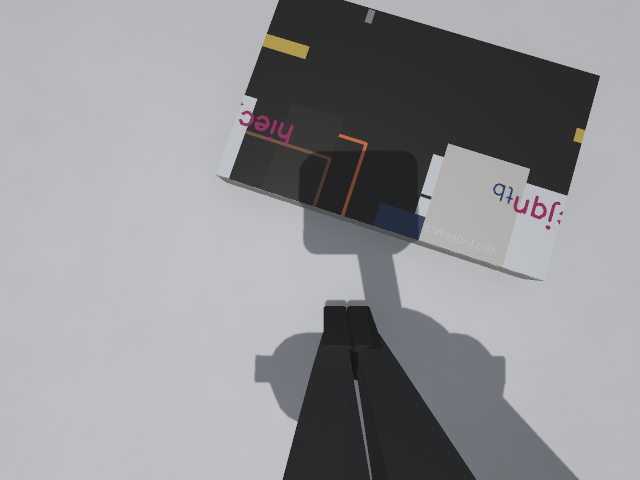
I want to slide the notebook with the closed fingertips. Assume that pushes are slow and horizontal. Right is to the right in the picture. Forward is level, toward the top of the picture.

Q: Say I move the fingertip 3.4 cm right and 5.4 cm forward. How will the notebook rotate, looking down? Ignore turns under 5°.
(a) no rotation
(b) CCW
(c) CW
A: b

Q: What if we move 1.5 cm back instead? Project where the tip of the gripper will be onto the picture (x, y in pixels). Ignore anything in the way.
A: (346, 355)

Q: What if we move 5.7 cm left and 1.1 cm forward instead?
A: (217, 294)
